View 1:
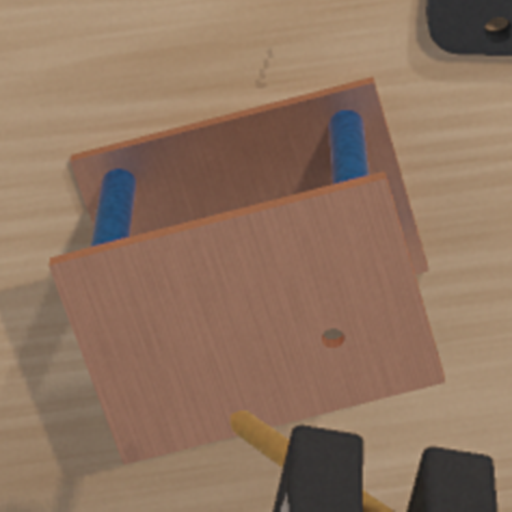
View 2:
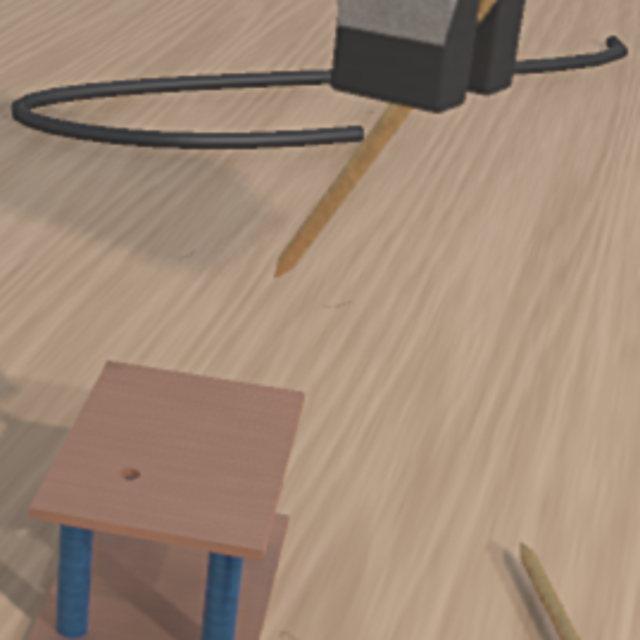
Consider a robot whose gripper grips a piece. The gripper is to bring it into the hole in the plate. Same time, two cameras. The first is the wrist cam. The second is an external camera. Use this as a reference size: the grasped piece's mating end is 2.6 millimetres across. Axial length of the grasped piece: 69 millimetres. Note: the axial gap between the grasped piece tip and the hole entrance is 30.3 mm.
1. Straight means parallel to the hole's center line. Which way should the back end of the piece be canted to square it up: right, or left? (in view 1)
It should be canted left.
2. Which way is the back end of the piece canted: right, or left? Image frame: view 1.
It's canted right.
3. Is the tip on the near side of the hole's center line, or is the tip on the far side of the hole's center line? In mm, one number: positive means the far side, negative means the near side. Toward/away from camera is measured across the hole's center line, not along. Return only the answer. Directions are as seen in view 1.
-14.2
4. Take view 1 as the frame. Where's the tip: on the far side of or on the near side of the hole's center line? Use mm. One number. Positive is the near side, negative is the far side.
14.2
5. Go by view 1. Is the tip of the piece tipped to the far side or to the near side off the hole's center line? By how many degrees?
29° to the far side
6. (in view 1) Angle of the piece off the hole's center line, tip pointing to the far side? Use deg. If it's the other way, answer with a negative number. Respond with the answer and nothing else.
29
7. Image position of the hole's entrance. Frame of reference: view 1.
(333, 338)
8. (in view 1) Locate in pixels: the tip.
(232, 415)
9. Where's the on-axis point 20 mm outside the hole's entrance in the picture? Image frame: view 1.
(339, 448)
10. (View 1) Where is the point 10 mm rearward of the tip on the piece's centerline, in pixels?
(258, 434)
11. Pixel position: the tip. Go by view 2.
(275, 277)
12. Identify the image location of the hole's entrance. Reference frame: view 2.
(129, 473)
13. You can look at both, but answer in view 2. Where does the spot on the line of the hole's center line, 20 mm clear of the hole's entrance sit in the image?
(137, 351)
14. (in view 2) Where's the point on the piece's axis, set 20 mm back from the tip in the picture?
(338, 192)
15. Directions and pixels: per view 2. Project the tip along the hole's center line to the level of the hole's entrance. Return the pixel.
(254, 463)
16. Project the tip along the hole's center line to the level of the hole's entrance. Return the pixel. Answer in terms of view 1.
(236, 249)
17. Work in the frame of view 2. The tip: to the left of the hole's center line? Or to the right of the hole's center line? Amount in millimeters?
17.8 mm right
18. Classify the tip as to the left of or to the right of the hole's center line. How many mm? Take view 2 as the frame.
17.8 mm right
